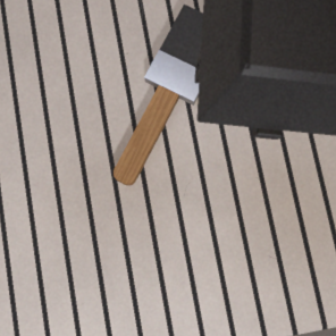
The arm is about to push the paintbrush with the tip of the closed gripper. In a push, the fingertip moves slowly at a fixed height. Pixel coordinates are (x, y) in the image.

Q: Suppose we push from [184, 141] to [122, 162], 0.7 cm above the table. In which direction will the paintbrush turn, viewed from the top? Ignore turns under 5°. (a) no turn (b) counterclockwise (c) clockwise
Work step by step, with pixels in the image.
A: In the image, it goes mostly left.
The center of mass is at [173, 84].
The push's line passes below the center of mass.
Pushing left, below the center of mass, turns it clockwise.
Answer: c
